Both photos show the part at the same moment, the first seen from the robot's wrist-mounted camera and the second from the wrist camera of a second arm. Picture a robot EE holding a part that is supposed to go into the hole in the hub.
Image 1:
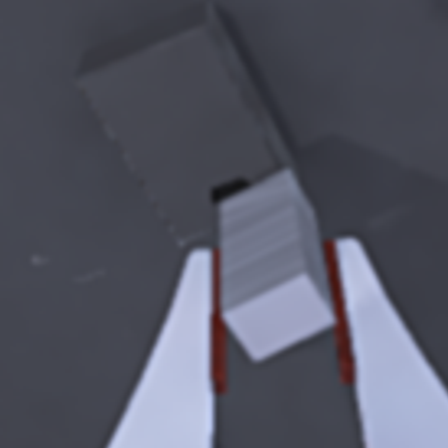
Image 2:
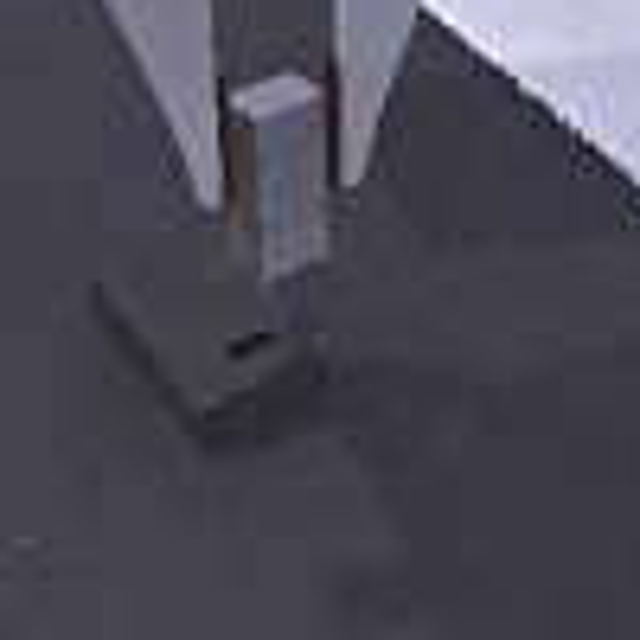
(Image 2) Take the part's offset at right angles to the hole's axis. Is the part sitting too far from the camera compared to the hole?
Yes
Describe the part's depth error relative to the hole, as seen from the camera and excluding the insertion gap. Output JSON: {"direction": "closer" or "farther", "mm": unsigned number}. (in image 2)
{"direction": "farther", "mm": 6}
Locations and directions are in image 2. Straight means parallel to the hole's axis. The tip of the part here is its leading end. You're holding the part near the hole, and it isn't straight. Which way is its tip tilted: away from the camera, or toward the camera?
toward
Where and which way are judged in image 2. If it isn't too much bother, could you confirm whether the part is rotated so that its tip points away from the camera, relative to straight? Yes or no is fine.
No
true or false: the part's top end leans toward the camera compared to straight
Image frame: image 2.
false
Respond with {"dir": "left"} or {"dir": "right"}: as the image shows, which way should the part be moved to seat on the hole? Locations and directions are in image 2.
{"dir": "left"}
